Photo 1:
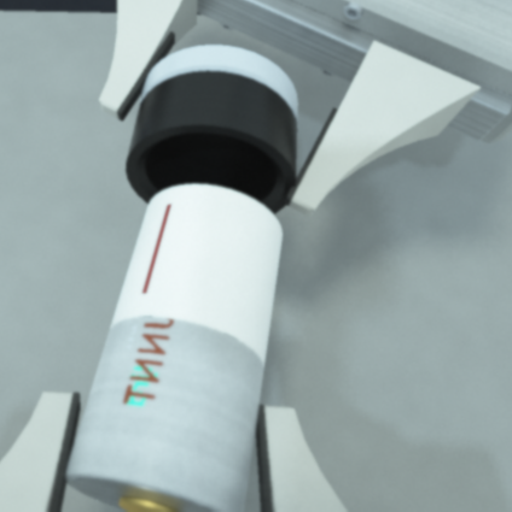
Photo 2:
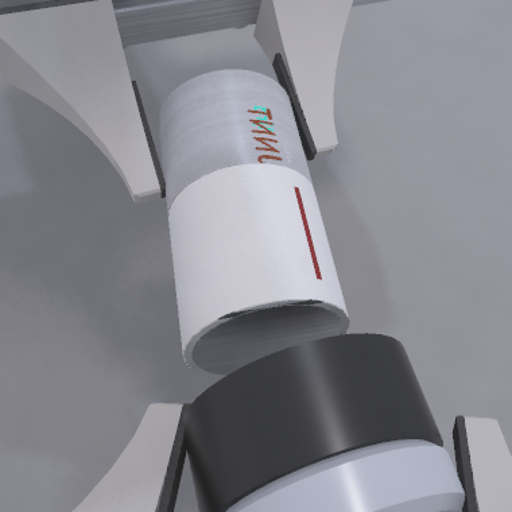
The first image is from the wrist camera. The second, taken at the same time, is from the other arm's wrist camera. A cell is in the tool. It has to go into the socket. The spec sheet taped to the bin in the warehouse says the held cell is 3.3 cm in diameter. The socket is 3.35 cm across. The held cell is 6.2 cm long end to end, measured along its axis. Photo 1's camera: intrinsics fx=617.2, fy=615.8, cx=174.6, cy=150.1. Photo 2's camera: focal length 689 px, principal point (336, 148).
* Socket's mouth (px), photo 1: (209, 180)
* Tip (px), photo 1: (213, 225)
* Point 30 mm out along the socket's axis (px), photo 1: (195, 290)
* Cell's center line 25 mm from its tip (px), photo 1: (192, 321)
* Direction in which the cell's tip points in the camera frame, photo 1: [0.22, -0.76, 0.61]
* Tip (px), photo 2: (268, 343)
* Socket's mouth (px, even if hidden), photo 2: (298, 392)
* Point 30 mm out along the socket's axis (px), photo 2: (257, 257)
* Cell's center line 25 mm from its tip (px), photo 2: (248, 236)
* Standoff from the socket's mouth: 11.6 mm
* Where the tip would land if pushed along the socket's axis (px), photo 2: (285, 399)
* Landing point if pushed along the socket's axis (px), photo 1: (218, 186)

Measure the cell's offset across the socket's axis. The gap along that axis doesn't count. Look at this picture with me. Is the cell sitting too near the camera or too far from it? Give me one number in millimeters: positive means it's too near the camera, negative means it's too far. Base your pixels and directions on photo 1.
-1.7 mm

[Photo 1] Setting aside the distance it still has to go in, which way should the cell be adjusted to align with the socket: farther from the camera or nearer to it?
Nearer

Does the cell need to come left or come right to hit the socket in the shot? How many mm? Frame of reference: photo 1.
Left, 2.4 mm

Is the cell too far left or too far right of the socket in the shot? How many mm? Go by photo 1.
Right, 2.4 mm

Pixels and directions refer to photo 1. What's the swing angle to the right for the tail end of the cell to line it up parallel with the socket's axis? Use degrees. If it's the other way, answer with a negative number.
5

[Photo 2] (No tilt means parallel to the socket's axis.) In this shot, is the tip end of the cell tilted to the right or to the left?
It's tilted to the left.

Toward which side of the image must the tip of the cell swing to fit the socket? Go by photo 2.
Right
